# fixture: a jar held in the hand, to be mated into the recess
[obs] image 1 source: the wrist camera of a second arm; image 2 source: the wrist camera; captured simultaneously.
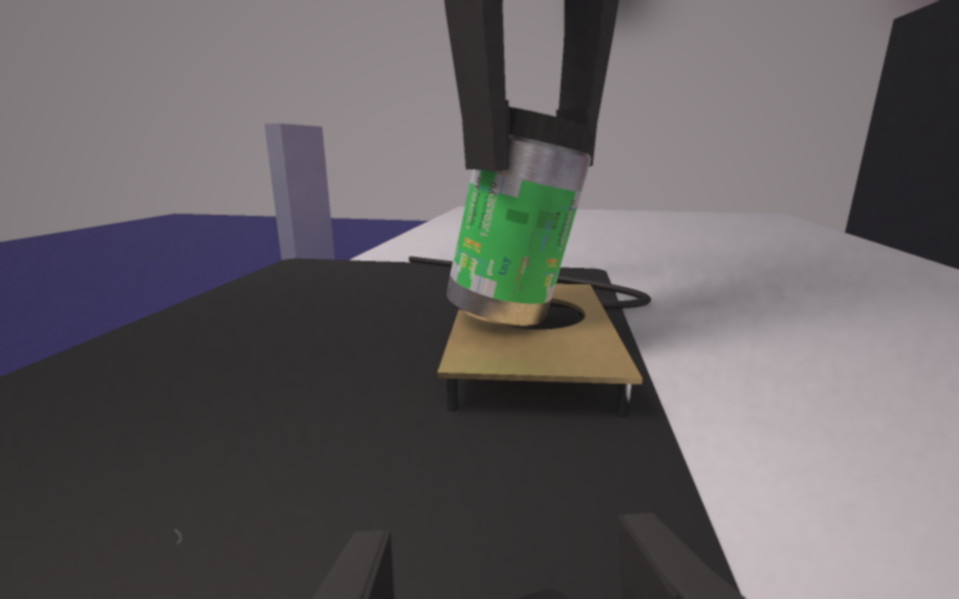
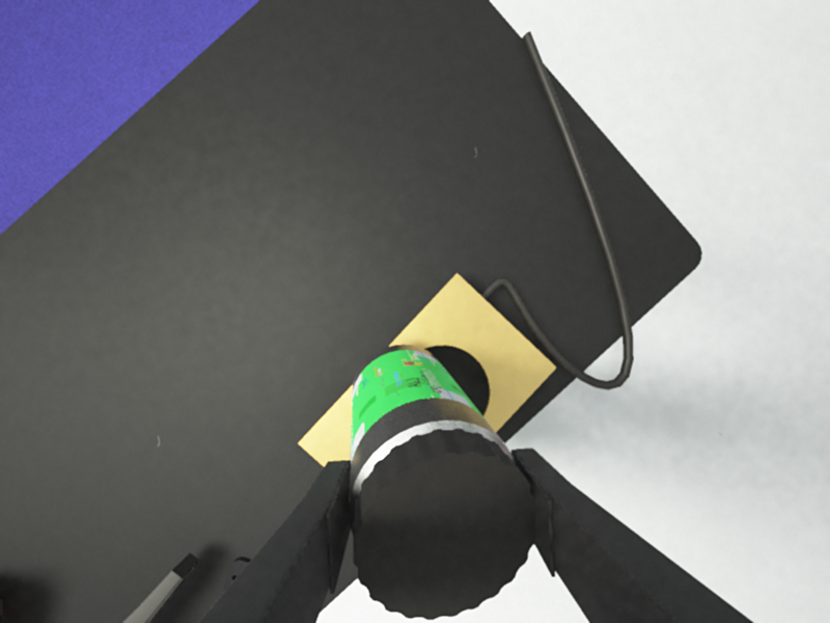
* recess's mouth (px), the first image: [533, 311]
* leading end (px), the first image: [495, 306]
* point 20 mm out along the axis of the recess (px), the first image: [534, 279]
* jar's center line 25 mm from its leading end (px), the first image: [505, 265]
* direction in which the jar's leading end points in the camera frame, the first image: [-0.22, 0.93, 0.31]
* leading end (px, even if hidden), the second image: [400, 389]
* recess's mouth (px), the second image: [442, 392]
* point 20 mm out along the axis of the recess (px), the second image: [446, 402]
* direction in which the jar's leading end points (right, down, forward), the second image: [-0.19, -0.17, 0.97]
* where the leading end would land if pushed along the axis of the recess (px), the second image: [400, 386]
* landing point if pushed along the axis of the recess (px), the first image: [495, 318]
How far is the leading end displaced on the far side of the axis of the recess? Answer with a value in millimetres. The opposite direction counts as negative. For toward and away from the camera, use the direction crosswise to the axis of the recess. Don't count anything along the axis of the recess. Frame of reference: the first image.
-15.1
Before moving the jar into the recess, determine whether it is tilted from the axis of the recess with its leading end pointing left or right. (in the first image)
left
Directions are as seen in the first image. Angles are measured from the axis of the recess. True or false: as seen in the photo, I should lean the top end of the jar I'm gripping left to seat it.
True
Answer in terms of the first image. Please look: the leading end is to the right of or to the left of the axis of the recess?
left
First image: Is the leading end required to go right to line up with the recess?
yes
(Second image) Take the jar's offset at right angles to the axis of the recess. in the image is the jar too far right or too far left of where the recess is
too far left
